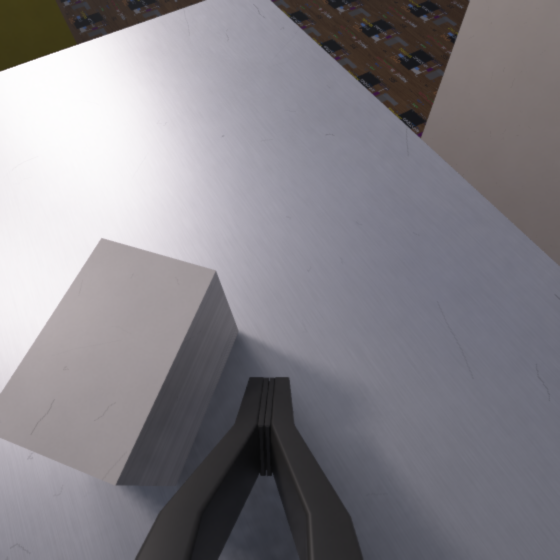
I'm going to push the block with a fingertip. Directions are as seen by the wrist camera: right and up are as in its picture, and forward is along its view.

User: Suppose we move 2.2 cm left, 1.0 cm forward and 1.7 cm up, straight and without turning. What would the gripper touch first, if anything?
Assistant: The block

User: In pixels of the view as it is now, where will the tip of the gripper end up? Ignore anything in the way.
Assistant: (215, 350)

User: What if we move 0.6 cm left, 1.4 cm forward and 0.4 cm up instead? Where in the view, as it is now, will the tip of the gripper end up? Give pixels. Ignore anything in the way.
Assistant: (255, 379)

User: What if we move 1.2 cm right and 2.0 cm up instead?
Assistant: (302, 347)
